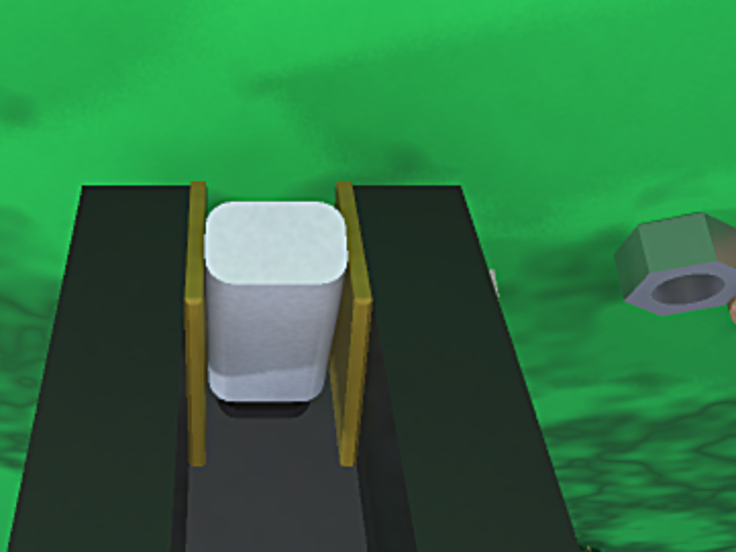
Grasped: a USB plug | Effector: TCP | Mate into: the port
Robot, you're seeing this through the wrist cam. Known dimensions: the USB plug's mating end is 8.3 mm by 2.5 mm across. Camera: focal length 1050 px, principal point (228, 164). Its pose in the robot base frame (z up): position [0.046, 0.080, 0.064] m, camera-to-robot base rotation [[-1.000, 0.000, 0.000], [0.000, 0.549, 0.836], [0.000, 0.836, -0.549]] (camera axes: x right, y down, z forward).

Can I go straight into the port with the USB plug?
Yes. It's lined up and straight, so push it straight in.
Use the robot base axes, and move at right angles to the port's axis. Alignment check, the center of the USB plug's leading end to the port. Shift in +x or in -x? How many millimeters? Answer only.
0 mm
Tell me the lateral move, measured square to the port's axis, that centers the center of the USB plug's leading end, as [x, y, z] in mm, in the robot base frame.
[0.0, 0.0, 0.1]
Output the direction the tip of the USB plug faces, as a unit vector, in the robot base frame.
[0.00, 1.00, 0.00]
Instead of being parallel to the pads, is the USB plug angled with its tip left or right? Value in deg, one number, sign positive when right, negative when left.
0
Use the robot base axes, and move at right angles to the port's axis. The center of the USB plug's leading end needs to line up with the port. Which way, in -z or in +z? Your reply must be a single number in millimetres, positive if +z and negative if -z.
0
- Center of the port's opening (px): (263, 398)
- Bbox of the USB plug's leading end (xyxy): [227, 380, 301, 402]
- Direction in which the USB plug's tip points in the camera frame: [0.00, 0.55, 0.84]
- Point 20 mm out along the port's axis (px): (269, 323)
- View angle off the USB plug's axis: 21°
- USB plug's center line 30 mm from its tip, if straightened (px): (274, 265)
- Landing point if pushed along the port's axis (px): (263, 397)
